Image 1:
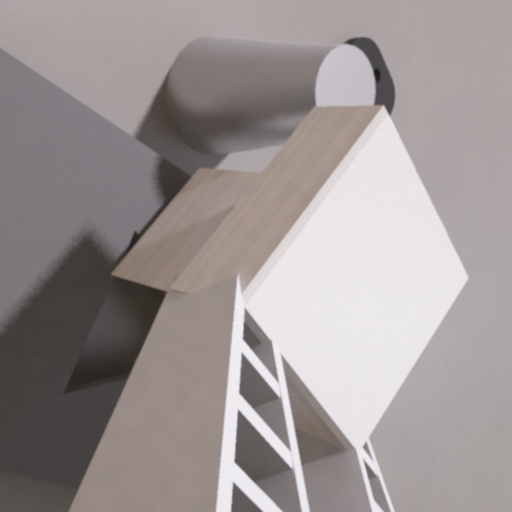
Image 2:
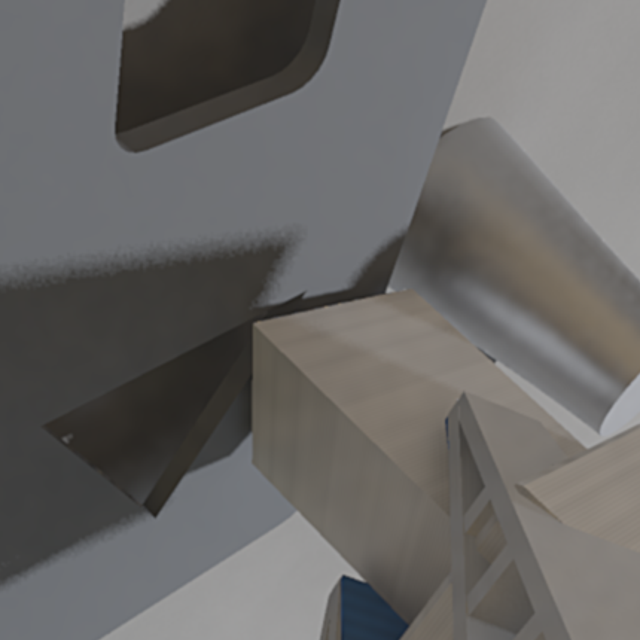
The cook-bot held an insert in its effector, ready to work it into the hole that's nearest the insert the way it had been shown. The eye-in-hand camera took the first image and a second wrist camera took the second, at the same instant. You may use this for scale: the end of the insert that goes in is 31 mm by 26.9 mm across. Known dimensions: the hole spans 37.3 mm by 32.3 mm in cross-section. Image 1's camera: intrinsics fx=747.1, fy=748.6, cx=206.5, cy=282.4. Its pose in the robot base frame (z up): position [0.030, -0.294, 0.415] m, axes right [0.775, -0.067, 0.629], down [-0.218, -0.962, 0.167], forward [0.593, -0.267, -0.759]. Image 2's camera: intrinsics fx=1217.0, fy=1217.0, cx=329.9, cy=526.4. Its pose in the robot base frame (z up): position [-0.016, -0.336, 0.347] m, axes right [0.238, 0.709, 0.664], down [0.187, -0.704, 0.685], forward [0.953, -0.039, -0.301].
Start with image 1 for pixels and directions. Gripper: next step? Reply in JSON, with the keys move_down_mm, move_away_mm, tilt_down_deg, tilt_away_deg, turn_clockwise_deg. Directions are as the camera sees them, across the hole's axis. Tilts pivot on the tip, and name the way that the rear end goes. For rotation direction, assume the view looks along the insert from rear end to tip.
{"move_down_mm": 19.3, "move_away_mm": -2.9, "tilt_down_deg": 0, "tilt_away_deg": 0, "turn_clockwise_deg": -18}

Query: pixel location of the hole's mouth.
(137, 328)

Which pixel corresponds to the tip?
(176, 247)

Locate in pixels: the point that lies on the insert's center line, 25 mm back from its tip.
(253, 264)

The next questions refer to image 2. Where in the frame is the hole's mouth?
(173, 415)

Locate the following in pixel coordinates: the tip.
(301, 355)

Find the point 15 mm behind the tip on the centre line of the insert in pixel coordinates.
(383, 435)

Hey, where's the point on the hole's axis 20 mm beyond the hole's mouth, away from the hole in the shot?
(285, 533)

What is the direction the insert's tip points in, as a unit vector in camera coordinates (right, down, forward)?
[-0.66, -0.68, 0.30]

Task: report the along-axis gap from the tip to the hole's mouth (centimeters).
0.13

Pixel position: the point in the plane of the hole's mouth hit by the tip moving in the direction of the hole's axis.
(295, 349)

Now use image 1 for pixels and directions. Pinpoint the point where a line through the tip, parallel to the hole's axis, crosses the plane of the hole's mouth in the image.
(172, 246)
